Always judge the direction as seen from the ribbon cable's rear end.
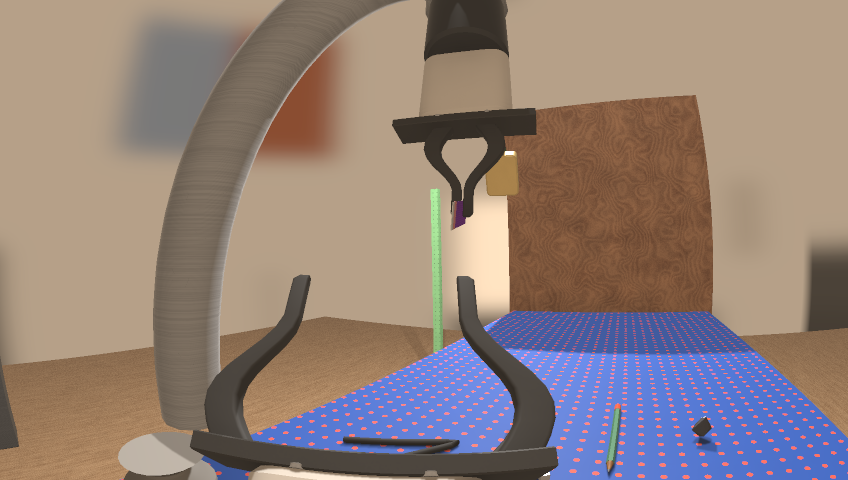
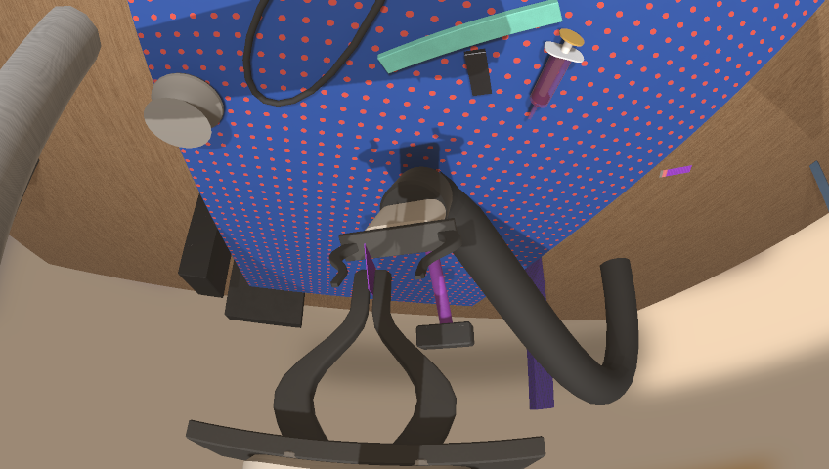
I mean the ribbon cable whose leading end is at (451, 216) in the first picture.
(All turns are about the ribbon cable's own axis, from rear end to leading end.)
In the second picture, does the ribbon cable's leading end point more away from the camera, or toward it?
away

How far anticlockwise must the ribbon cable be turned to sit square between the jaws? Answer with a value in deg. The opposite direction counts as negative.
-7

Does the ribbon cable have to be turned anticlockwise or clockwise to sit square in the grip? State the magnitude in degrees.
clockwise, 7 degrees
